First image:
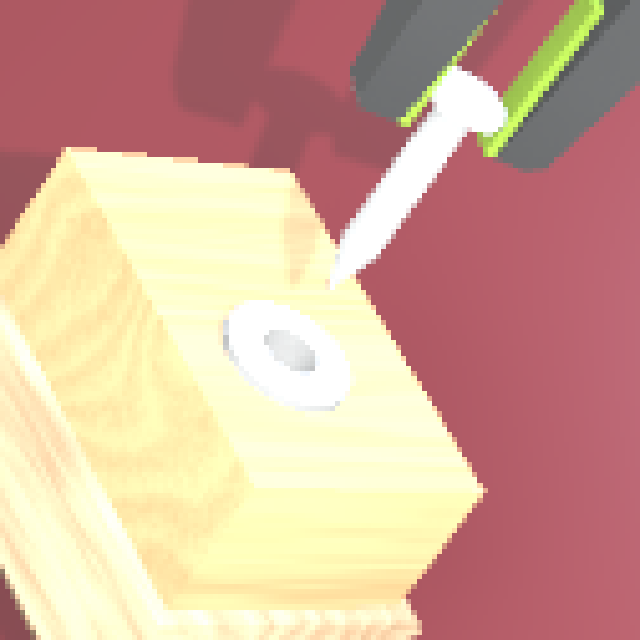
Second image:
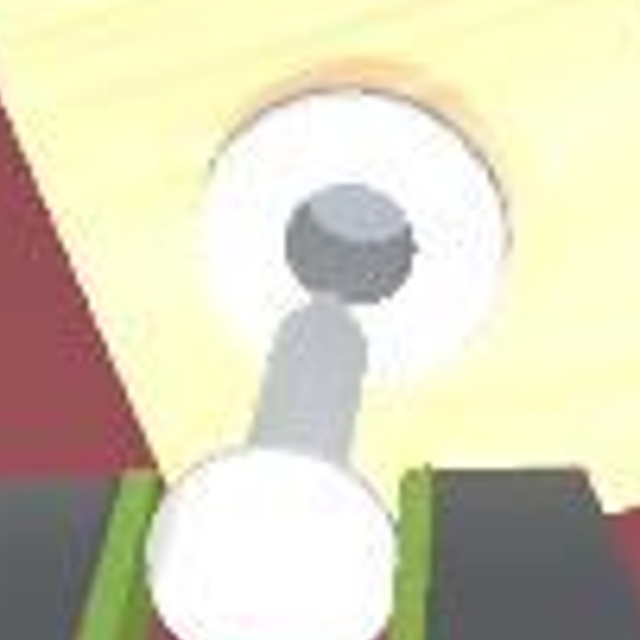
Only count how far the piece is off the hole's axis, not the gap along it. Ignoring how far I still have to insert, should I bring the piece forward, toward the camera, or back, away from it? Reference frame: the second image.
I should bring it back.
